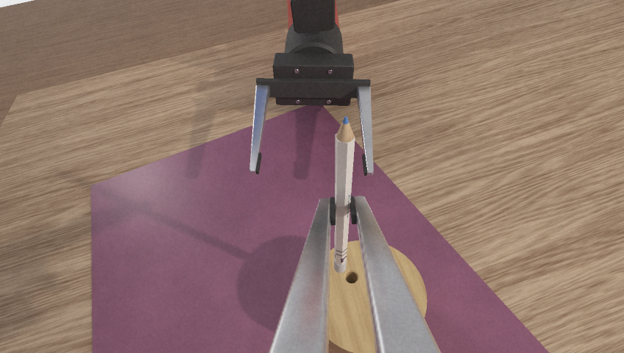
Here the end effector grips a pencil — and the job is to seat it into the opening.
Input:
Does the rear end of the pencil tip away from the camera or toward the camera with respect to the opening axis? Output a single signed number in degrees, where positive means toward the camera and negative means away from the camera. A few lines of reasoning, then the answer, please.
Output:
If it were straight, the pencil would be seen about 27° from end-on
It's seen about 24° from end-on
Its rear end leans 27 - 24 = 3° toward the camera, so its lower end points away from the camera
=> 3
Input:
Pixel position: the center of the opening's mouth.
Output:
(351, 276)
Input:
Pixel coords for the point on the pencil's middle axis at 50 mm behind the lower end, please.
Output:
(341, 227)
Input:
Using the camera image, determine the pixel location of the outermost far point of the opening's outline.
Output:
(350, 271)
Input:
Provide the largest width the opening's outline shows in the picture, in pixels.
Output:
12 px
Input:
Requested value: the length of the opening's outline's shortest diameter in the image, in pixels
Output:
11 px
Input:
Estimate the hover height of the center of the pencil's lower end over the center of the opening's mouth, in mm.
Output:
12.1 mm
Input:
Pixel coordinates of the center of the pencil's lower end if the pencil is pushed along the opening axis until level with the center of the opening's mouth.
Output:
(340, 276)
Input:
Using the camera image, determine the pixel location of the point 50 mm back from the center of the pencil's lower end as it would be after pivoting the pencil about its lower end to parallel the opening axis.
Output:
(335, 222)
